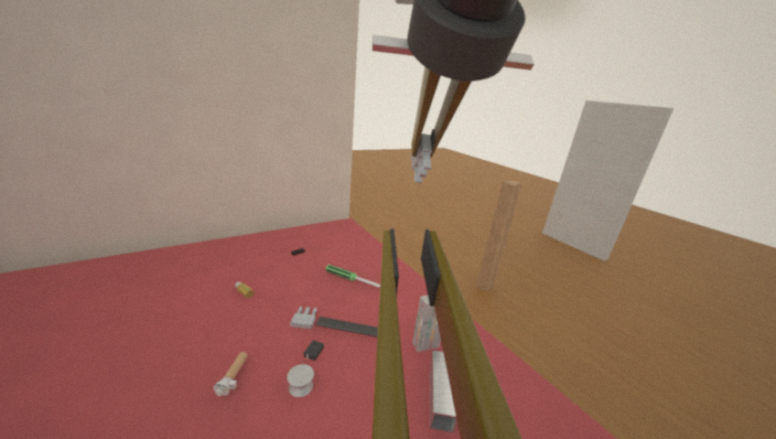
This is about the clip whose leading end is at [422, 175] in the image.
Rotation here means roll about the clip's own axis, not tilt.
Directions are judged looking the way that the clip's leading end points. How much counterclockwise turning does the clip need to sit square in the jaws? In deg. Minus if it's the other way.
-8

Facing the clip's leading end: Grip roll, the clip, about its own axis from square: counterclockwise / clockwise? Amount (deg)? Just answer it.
clockwise, 8 deg
